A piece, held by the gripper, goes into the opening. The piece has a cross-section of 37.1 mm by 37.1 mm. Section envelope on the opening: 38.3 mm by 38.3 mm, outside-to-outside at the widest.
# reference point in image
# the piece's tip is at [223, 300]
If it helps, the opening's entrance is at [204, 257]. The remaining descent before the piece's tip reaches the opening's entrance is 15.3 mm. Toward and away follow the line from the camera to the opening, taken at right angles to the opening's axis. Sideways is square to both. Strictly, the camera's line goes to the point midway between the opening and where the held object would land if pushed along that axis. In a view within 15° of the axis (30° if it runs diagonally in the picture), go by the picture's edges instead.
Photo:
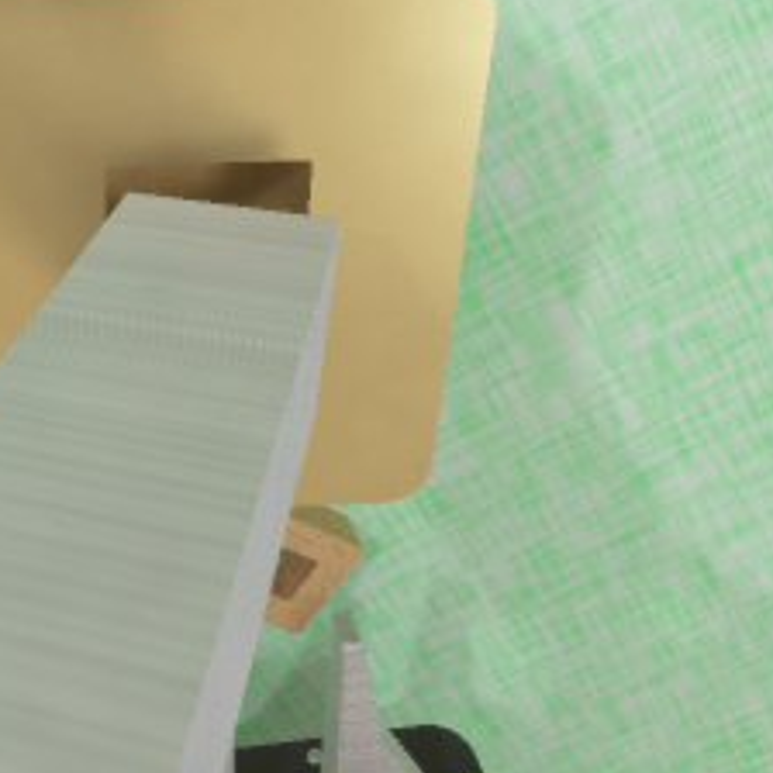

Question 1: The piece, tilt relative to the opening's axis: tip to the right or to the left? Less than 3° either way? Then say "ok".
Right
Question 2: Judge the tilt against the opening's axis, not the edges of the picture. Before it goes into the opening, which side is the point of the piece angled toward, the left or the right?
It's angled toward the right.
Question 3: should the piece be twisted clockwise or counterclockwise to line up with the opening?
counterclockwise
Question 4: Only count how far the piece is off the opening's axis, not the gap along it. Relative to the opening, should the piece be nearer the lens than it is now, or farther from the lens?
Nearer
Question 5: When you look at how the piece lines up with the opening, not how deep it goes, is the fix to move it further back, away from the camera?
No
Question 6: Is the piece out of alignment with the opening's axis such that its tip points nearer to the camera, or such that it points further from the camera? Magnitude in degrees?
10° further
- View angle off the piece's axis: 26°
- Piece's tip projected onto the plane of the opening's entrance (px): [208, 264]
